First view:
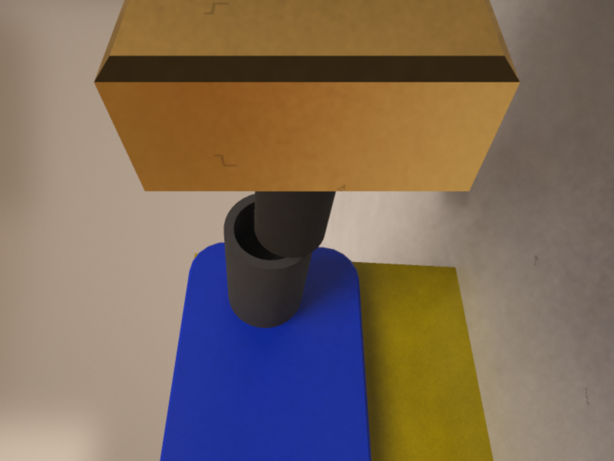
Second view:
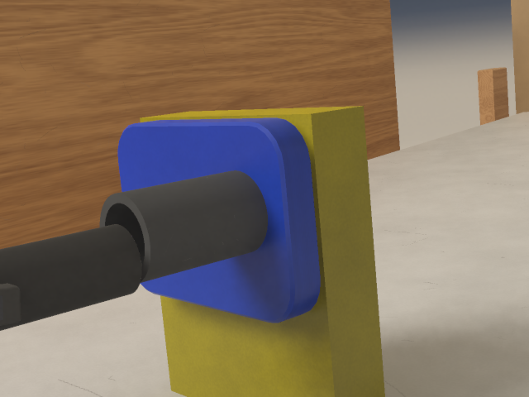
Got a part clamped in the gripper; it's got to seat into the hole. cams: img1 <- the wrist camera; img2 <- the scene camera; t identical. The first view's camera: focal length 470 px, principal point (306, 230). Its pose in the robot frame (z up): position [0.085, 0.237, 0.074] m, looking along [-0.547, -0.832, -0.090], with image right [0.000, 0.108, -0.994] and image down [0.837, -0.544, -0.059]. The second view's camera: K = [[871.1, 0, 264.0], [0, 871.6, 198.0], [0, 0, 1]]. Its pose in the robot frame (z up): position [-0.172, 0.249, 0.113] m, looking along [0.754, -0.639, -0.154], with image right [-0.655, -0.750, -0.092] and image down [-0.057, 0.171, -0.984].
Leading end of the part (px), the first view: (290, 227)
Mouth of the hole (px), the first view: (270, 228)
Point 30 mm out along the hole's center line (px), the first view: (276, 148)
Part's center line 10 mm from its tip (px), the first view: (293, 204)
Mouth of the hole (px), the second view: (124, 239)
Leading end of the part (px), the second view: (122, 259)
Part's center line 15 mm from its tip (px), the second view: (70, 272)
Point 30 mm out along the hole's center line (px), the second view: (14, 264)
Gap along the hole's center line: 1.1 mm
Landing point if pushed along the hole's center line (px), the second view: (126, 258)
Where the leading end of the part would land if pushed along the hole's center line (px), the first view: (289, 229)
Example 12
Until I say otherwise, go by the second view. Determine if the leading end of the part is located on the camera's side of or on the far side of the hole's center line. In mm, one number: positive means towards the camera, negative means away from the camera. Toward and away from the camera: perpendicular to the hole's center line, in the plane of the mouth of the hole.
-1.1
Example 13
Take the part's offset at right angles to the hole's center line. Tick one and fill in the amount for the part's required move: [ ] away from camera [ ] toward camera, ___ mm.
Toward camera, 1.1 mm
